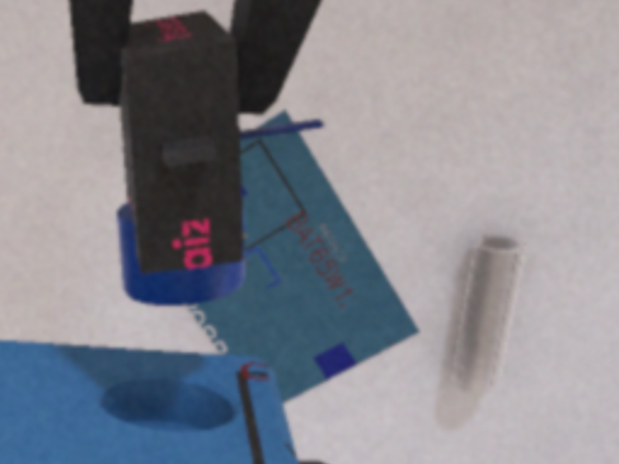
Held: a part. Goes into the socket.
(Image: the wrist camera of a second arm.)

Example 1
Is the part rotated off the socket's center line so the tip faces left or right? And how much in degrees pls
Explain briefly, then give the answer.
Tip at [183, 286]
20 mm back along its center line: [172, 101]
If it were straight, that would be at [207, 99]
The difference has a component of 34.5 px left
At about 10.0 px/mm, that's 34.5 / 10.0 = 3.4 mm
Its tail end leans asin(3.4 / 20) = 10° that way, so its tip points right
=> 10 degrees right
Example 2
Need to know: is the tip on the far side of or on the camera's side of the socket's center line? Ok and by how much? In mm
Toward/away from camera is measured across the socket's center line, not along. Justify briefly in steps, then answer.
Tip at [183, 286], socket at [167, 399]
Gap along the axis ≈ 12.0 mm
Pushed straight in, it lands at [170, 384]
Its miss has a component of 15.3 px away from the camera
Scale that way ≈ 3.55 px/mm
Offset = 15.3 / 3.55 = 4.3 mm
=> 4.3 mm to the far side
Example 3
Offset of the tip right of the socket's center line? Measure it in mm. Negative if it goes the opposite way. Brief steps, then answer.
Tip at [183, 286], socket at [167, 399]
Gap along the axis ≈ 12.0 mm
Pushed straight in, it lands at [170, 384]
Its miss has a component of 1.9 px right
Scale that way ≈ 8.99 px/mm
Offset = 1.9 / 8.99 = 0.2 mm
=> 0.2
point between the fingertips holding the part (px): [170, 103]
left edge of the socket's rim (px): [101, 393]
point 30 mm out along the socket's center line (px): [201, 127]
